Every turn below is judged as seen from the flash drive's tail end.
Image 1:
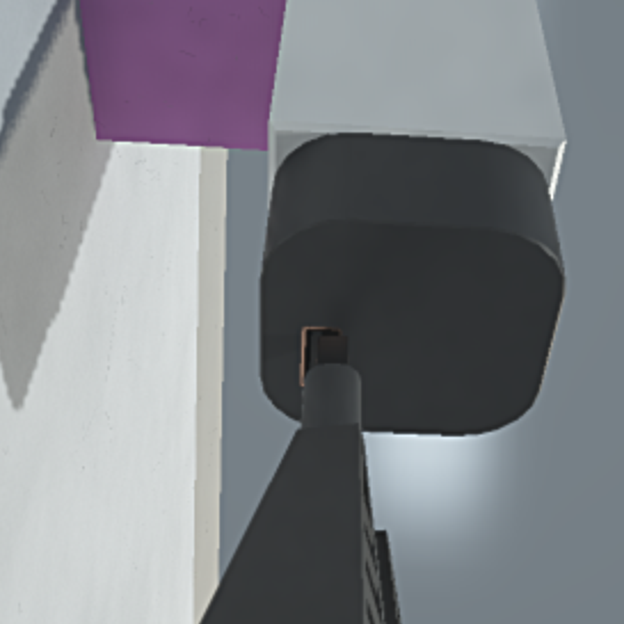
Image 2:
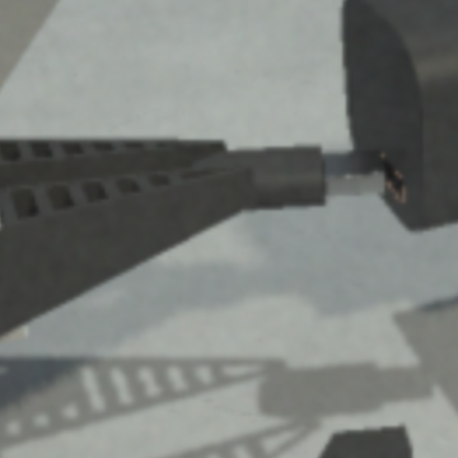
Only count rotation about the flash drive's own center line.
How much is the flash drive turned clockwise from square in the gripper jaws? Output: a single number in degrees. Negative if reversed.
+10
